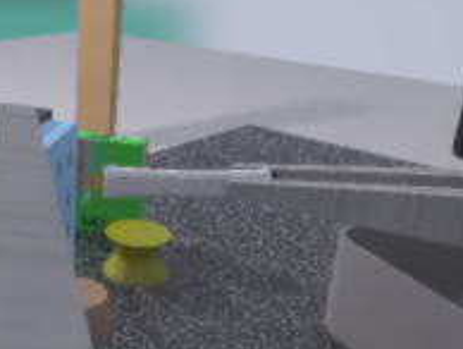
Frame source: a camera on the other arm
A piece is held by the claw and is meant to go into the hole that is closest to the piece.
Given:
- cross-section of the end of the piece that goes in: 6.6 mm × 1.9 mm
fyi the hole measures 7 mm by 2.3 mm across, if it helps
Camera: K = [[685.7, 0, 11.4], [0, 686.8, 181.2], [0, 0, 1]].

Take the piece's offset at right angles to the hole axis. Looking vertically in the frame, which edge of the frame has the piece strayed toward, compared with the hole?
The bottom edge
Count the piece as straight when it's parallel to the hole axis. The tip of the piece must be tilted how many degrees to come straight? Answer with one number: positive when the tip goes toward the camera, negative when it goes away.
-21°
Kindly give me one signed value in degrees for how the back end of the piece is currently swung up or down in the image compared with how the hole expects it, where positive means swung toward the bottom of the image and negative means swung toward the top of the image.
-6°
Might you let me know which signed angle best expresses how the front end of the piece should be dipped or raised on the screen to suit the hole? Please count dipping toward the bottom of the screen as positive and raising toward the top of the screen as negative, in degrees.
-6°
